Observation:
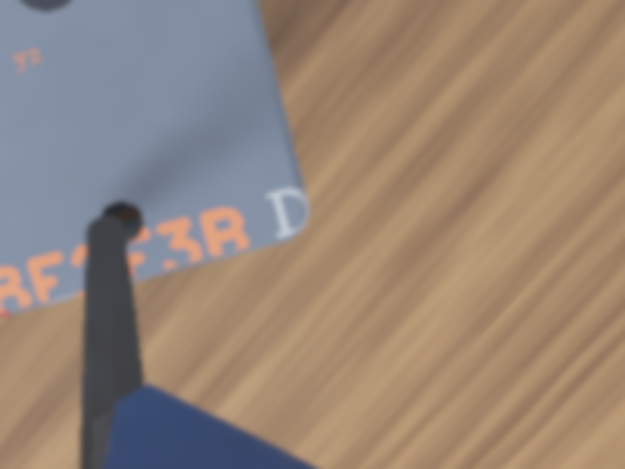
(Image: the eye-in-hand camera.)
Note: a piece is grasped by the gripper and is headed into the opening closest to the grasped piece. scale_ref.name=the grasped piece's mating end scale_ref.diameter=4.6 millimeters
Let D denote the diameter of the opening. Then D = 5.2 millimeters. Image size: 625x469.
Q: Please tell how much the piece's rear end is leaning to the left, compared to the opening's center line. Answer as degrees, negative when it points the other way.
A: -3
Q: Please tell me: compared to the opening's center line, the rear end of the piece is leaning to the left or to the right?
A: right
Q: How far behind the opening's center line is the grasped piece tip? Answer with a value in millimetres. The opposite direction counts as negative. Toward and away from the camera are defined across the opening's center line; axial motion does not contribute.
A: 0
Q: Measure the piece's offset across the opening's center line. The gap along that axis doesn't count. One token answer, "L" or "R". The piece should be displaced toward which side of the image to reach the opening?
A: R
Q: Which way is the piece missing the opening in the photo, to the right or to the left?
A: It's missing it to the left.
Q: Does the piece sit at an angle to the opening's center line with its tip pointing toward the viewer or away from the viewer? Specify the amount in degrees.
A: 11° toward
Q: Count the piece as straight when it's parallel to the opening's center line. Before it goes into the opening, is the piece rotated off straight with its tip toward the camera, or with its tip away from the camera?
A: It's rotated with its tip toward the camera.
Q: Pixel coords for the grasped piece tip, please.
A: (106, 232)
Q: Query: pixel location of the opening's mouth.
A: (121, 223)
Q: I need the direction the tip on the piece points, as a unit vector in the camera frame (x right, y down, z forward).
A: [-0.04, -0.52, 0.86]
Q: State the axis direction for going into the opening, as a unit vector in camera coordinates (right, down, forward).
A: [0.00, -0.33, 0.94]
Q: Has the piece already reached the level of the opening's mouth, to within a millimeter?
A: no
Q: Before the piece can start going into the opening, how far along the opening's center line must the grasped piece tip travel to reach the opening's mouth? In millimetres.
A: 4 mm
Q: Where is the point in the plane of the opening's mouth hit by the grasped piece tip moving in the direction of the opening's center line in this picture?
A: (106, 220)
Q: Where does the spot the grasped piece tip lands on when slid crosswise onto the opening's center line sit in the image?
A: (121, 235)
